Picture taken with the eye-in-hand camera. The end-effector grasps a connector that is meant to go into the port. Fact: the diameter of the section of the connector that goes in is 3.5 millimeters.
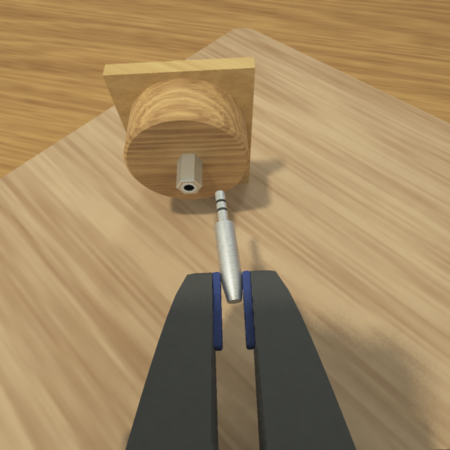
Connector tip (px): (219, 192)
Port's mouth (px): (189, 187)
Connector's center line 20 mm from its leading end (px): (226, 241)
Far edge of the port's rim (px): (189, 190)
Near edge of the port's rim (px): (188, 184)
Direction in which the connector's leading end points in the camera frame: [-0.12, -0.87, 0.49]
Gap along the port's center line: 6.1 mm
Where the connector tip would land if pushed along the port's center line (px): (219, 178)
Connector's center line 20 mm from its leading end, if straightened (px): (220, 241)

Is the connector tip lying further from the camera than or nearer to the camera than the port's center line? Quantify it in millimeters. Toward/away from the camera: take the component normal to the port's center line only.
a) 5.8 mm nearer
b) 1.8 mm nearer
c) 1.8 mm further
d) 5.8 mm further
a

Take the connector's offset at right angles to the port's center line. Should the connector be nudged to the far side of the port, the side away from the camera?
Yes

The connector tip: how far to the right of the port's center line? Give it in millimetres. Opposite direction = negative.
+11.4

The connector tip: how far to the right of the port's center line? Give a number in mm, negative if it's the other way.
+11.4

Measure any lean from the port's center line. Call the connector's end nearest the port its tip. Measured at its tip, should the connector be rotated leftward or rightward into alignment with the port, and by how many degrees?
Rightward, 5°

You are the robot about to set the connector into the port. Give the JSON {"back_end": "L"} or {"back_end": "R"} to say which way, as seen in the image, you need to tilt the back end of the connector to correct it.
{"back_end": "L"}
